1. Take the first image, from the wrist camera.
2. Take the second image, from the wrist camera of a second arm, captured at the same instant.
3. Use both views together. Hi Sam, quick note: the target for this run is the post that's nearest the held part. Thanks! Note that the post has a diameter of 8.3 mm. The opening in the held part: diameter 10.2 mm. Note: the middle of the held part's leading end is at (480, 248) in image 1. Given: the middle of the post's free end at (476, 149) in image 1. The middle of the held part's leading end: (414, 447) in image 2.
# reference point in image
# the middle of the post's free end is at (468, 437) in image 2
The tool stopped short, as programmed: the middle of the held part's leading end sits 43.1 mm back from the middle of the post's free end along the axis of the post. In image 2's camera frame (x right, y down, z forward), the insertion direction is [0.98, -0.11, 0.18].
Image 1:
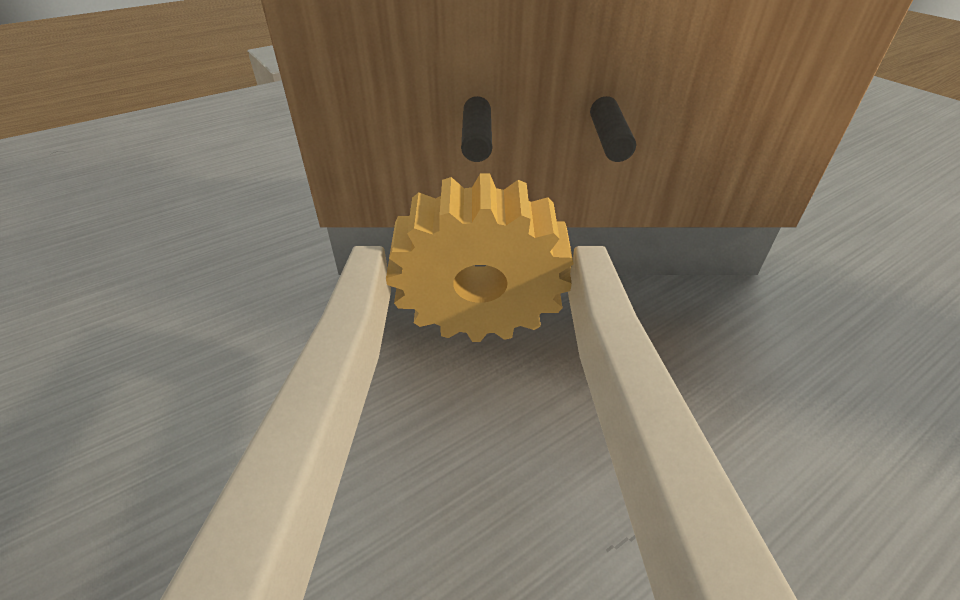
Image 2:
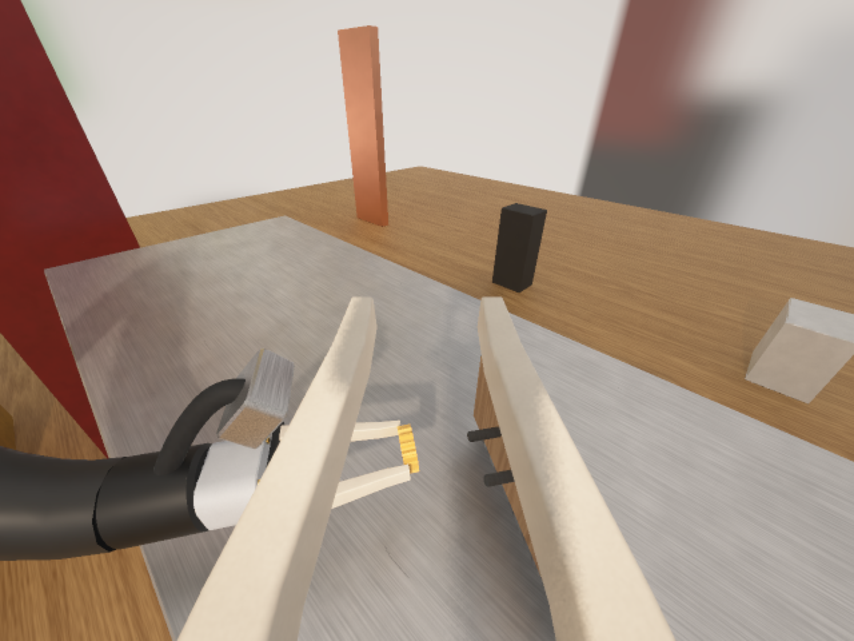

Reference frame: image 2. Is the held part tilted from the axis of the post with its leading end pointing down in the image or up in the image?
up
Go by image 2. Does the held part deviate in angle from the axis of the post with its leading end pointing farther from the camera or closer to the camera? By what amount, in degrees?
3° closer
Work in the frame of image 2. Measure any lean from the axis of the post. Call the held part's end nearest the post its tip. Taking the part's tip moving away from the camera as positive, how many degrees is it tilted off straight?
-3°
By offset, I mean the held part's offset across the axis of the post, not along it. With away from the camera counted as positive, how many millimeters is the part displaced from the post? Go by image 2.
-0.7 mm
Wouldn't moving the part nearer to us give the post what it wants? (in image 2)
No
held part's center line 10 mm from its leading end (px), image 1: (480, 283)
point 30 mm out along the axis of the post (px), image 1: (476, 213)
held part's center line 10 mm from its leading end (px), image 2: (401, 450)
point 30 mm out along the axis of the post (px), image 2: (431, 443)
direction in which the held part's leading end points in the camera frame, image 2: [0.97, -0.18, 0.14]
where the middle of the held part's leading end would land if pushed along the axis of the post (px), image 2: (468, 437)
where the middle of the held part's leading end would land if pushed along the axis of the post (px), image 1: (480, 148)
